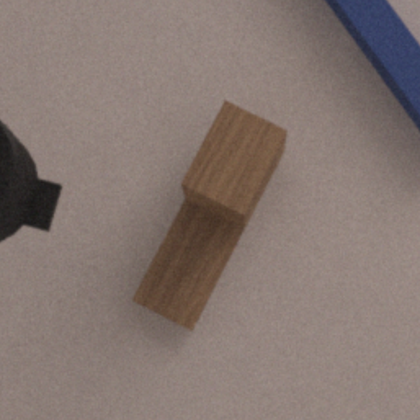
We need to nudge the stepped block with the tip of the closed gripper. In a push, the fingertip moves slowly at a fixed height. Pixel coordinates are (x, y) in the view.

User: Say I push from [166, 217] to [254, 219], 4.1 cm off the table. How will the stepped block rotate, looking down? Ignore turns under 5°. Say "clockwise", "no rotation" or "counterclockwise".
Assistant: counterclockwise
